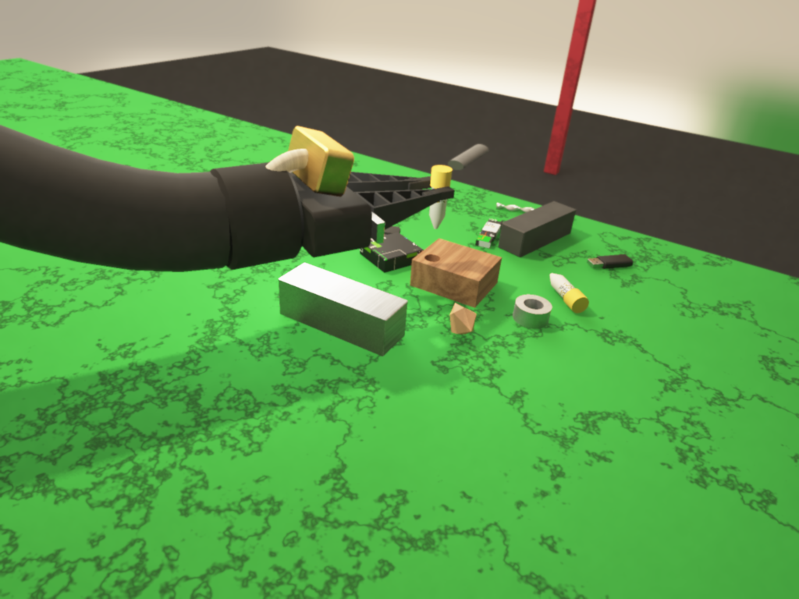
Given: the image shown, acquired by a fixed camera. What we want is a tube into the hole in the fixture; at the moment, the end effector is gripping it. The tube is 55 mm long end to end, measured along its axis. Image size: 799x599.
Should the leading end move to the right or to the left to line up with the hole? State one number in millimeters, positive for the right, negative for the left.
0

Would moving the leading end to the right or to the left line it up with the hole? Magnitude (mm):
0 mm

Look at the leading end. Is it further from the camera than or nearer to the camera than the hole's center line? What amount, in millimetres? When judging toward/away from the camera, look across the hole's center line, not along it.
0 mm

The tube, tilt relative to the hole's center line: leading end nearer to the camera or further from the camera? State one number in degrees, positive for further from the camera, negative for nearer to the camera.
0
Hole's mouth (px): (432, 258)
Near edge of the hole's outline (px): (431, 261)
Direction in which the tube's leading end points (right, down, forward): [-0.06, 0.85, 0.53]
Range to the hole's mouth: 54.3 cm
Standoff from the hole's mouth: 30 mm
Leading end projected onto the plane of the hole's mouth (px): (432, 258)
